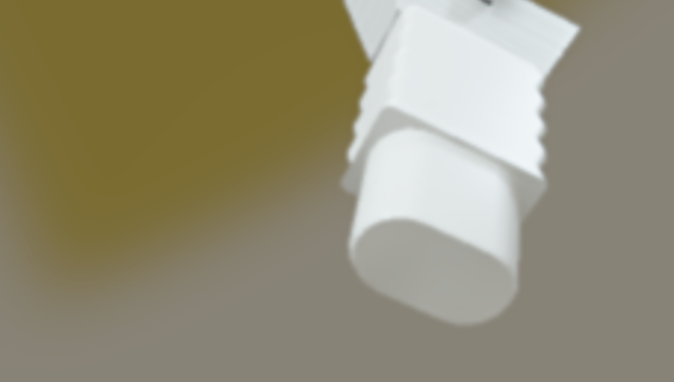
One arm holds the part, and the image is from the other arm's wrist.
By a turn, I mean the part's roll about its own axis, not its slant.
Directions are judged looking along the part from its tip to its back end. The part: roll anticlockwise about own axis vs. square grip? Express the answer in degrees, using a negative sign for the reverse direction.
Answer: +6.1
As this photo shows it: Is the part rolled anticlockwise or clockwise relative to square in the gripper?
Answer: anticlockwise
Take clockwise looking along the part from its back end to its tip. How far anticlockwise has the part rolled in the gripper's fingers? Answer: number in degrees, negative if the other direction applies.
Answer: -6.1
